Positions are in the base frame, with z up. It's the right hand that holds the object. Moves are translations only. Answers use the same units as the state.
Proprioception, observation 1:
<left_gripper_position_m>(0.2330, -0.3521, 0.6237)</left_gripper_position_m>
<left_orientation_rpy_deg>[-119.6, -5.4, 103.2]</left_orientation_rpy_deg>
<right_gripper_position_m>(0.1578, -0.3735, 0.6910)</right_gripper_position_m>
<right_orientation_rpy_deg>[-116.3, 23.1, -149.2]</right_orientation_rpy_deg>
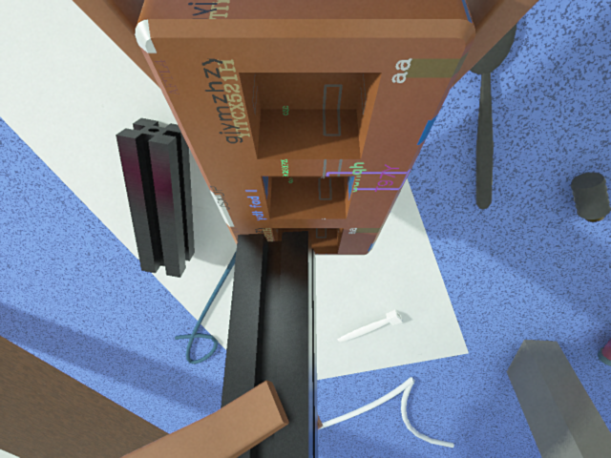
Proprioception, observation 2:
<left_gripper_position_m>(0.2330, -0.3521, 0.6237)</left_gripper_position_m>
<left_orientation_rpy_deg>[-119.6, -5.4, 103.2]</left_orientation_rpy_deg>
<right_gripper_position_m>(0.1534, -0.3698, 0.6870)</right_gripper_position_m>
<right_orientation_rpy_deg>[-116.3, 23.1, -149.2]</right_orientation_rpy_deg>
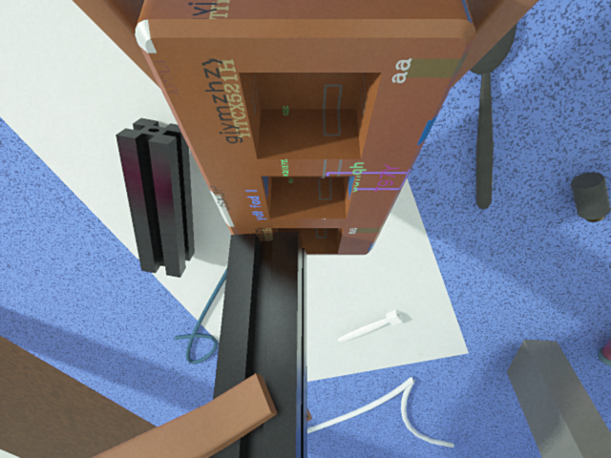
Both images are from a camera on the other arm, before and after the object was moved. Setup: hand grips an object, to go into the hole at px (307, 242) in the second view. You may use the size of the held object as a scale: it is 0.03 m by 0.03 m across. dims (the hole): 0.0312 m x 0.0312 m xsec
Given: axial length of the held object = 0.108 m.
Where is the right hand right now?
(0.1534, -0.3698, 0.6870)
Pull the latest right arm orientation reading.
[-116.3, 23.1, -149.2]
